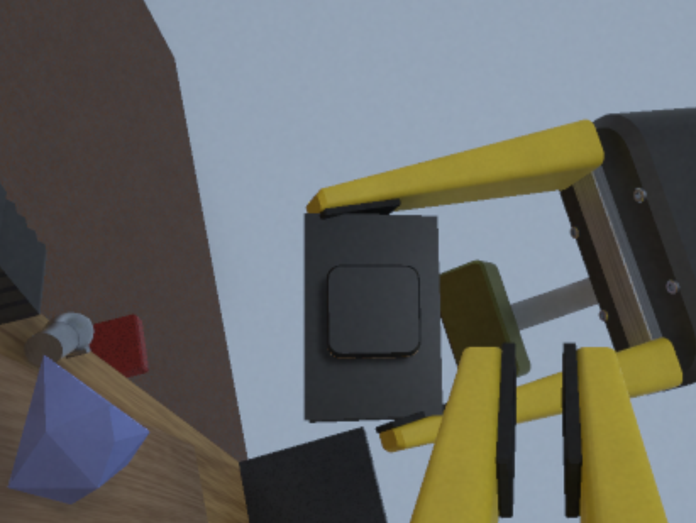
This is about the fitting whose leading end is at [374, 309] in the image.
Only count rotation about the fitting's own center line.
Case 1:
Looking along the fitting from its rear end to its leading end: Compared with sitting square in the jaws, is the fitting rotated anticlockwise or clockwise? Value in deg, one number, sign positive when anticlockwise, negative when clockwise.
16.7
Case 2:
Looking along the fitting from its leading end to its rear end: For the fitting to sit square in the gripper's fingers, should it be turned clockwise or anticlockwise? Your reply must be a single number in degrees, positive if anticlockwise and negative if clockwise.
16.7
